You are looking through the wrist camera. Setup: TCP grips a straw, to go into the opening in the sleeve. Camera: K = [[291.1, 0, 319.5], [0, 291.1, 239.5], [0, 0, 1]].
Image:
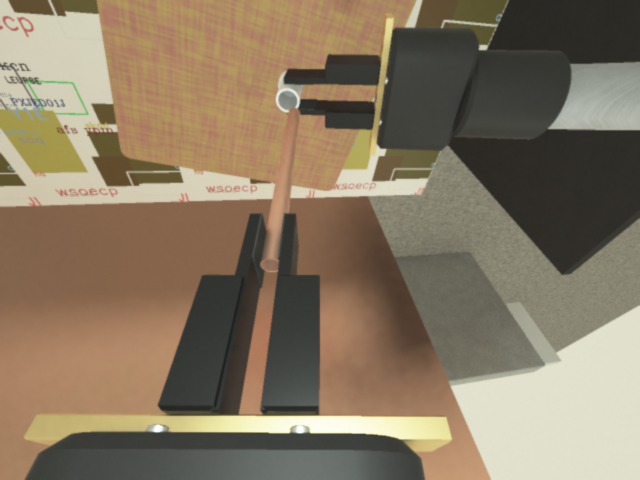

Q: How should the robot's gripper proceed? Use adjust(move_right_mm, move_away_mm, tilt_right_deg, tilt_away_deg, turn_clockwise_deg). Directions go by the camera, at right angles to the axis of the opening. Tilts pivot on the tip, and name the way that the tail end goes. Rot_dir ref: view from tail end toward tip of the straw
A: adjust(-7.0, 2.5, 0, 0, 0)
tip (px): [294, 113]
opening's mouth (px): [287, 100]
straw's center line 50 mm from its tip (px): [289, 145]
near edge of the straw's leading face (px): [295, 107]
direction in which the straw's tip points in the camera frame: [0.01, -0.73, 0.68]
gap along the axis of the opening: 26.8 mm
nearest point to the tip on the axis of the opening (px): [285, 114]
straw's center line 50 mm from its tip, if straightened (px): [289, 146]
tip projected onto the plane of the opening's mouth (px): [296, 99]
